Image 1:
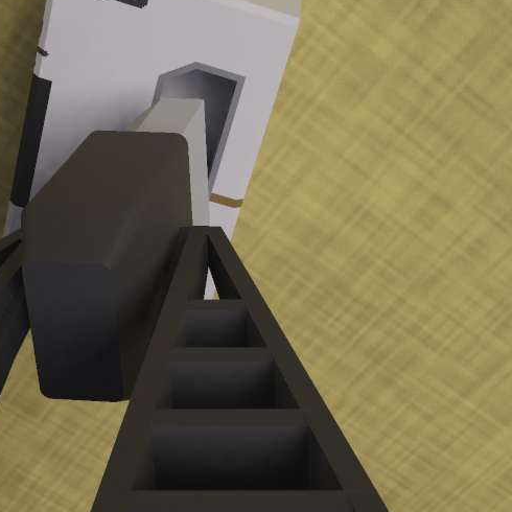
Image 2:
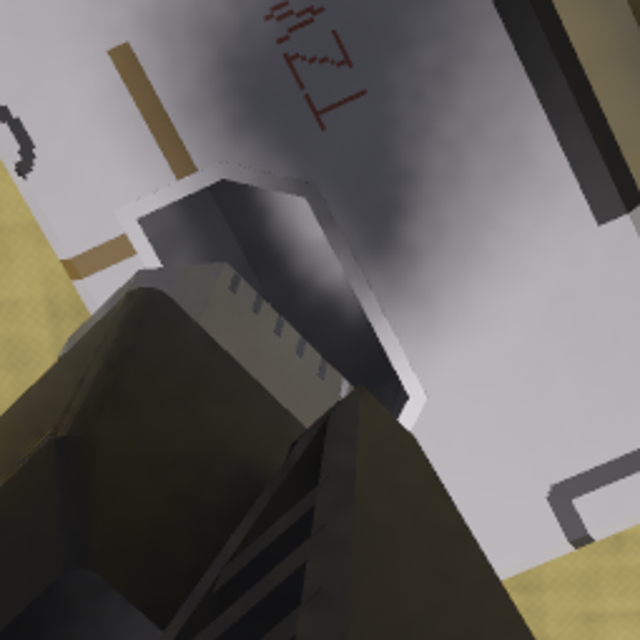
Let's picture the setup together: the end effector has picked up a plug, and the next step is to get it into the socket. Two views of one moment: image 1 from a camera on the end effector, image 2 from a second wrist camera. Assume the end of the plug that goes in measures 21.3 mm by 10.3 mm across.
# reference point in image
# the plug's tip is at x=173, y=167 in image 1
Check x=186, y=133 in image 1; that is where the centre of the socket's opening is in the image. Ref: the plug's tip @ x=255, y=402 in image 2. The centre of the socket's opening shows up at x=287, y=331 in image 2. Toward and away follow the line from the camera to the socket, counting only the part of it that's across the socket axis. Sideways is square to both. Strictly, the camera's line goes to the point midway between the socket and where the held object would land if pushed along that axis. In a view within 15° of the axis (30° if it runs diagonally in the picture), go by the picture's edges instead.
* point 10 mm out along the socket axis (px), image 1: x=178, y=157
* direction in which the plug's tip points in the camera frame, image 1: [0.09, -0.45, 0.89]
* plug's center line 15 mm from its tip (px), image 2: x=231, y=486
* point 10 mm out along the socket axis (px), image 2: x=262, y=381
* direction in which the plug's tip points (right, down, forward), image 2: [-0.07, -0.40, 0.91]
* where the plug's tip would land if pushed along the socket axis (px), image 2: x=291, y=329
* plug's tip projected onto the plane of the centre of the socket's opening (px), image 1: x=184, y=133
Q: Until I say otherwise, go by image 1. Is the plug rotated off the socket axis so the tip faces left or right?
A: right
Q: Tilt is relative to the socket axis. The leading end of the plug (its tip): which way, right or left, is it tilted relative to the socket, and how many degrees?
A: Right, 5°
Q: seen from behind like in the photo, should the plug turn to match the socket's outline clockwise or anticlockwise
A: clockwise
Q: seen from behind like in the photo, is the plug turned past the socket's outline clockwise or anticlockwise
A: anticlockwise
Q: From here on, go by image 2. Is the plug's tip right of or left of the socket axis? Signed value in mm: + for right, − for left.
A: 0
